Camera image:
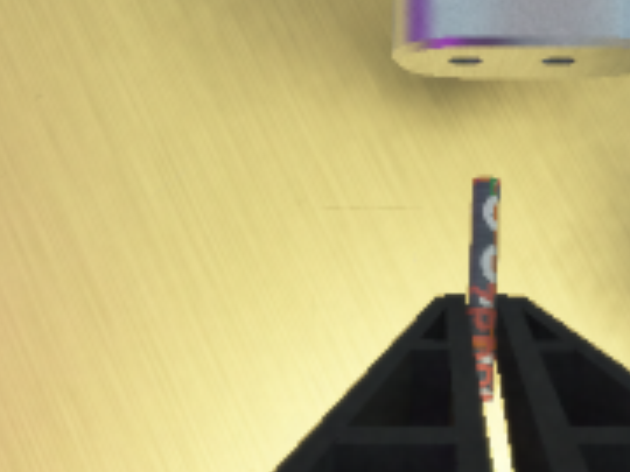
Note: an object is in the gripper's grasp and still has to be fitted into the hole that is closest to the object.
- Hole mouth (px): [465, 60]
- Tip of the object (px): [486, 181]
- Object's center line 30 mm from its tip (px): [479, 370]
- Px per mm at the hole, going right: 6.1
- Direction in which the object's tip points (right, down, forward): [0.06, -0.92, 0.38]
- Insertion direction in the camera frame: [0.00, -0.99, 0.14]
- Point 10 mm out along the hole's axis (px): [465, 120]
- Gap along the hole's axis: 20 mm
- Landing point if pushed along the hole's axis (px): [485, 63]
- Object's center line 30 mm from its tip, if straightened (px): [487, 369]
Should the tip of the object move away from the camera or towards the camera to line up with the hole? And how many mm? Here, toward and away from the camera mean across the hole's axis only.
Hard to tell from this view: somewhere between 5 mm towards and 6 mm away. A closer look or another angle would help.
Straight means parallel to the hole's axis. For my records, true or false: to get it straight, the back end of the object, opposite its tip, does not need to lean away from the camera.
False
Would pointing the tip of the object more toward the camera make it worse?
No
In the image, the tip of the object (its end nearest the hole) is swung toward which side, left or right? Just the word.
right
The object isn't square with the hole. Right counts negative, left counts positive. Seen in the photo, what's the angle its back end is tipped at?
2°
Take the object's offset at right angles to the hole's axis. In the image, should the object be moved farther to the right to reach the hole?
No
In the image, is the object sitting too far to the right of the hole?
Yes
